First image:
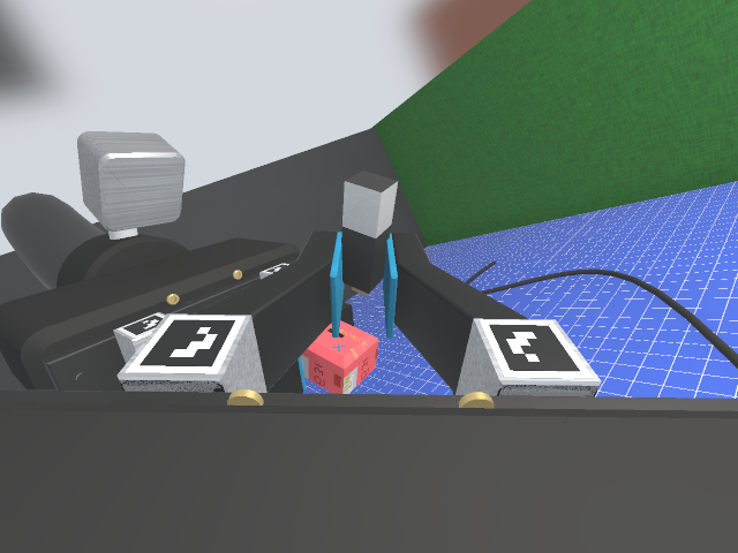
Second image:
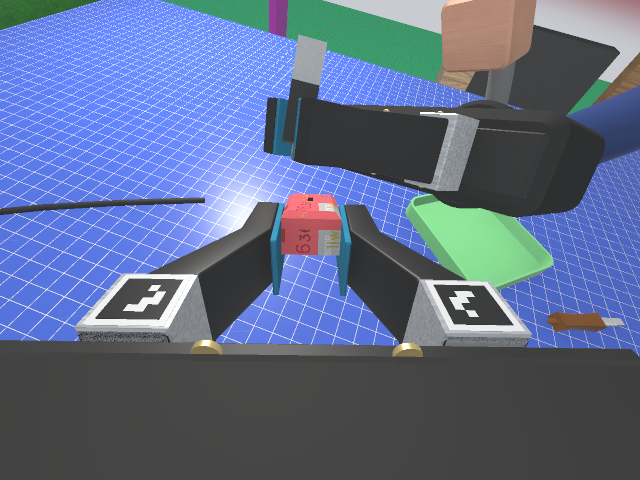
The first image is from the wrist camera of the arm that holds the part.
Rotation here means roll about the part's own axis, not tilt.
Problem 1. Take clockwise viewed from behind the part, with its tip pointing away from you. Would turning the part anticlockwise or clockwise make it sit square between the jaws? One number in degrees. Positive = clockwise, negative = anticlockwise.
-29
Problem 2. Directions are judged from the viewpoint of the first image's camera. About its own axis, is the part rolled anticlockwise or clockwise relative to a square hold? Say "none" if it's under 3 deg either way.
clockwise
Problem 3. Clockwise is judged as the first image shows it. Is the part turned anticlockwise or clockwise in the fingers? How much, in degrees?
29 deg clockwise
